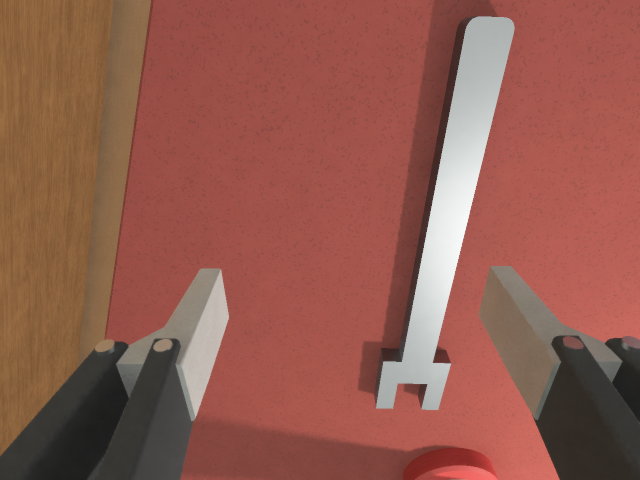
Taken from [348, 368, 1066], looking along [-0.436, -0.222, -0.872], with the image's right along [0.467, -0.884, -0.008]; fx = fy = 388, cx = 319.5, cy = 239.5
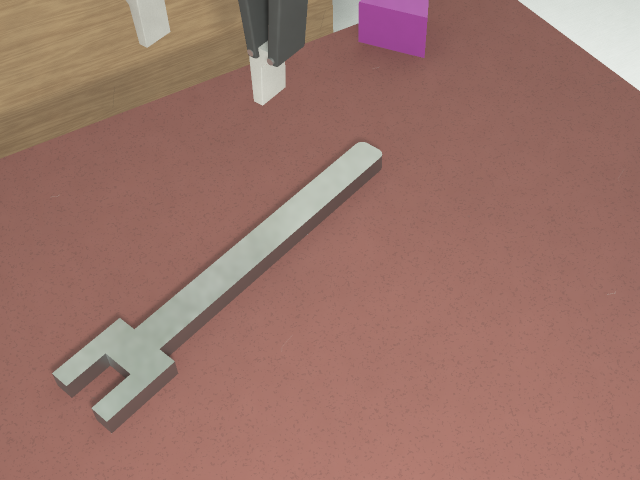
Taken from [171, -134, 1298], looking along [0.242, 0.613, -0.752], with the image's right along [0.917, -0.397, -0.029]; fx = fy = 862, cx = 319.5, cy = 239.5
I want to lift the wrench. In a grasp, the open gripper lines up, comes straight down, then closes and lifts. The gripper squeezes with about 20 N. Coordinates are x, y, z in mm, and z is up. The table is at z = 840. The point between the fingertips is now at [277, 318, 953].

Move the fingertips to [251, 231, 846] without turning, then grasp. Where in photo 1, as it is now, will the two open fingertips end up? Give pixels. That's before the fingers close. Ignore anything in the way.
[364, 274] and [502, 273]

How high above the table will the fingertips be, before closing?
6 mm

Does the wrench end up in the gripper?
Yes.
